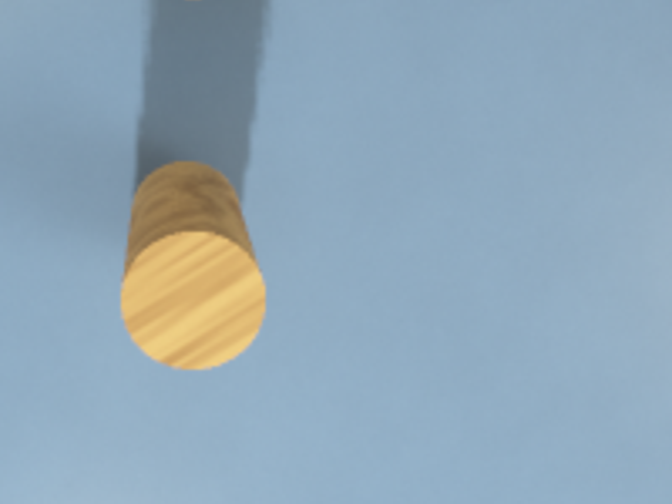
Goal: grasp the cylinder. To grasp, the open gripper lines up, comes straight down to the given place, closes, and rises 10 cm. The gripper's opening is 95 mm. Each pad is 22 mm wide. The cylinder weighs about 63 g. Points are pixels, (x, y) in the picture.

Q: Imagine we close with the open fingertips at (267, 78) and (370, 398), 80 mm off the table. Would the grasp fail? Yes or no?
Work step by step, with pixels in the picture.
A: Way in: clear.
Between the pads: nothing. They close 7 mm to the side of it.
Answer: Yes
